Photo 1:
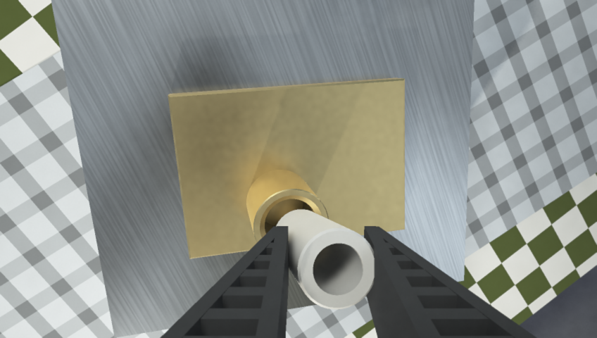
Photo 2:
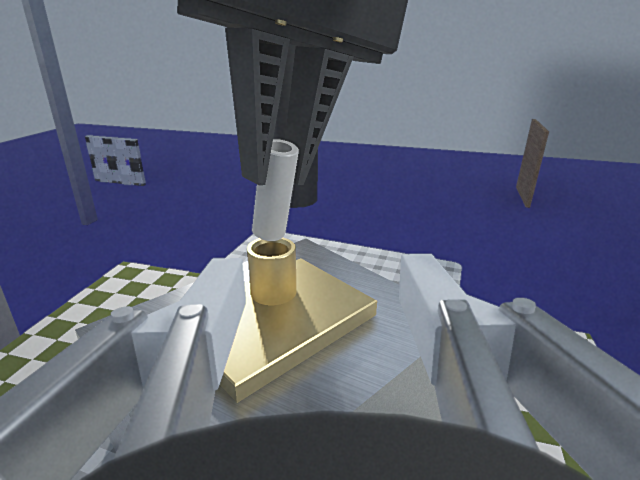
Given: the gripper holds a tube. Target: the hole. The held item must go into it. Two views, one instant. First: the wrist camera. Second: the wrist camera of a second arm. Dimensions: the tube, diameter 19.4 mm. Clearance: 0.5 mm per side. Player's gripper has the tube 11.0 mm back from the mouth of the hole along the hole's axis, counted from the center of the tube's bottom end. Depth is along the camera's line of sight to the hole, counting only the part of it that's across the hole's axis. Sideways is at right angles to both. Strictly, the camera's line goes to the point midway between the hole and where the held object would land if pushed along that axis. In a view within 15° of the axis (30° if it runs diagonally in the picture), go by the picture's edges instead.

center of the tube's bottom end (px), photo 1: (300, 236)
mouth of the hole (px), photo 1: (291, 226)
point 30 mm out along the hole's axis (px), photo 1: (308, 259)
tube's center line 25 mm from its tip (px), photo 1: (314, 248)
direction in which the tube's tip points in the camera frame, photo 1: [-0.17, 0.00, 0.99]
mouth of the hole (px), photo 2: (271, 247)
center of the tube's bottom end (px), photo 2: (268, 231)
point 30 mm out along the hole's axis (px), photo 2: (269, 200)
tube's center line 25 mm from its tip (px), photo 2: (273, 194)
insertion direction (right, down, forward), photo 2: [-0.01, 0.89, 0.45]
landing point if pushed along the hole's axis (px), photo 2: (269, 247)
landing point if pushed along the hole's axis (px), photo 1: (295, 225)

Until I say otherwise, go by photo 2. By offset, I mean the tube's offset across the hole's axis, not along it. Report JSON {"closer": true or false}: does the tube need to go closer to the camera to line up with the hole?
{"closer": false}

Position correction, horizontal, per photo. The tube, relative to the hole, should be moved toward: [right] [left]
Right

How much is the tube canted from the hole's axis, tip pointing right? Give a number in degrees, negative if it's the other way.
-9

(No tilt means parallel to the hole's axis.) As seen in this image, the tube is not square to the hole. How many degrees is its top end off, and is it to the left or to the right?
9 degrees, to the right

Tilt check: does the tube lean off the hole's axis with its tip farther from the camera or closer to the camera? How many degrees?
11° farther

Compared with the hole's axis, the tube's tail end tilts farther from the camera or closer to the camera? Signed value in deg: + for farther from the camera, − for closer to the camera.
-11
